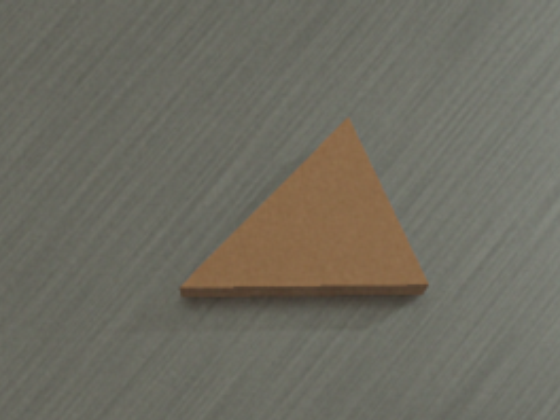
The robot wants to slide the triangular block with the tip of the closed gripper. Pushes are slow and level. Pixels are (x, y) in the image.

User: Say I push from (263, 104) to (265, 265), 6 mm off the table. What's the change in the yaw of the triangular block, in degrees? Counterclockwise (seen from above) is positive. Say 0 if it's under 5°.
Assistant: 22
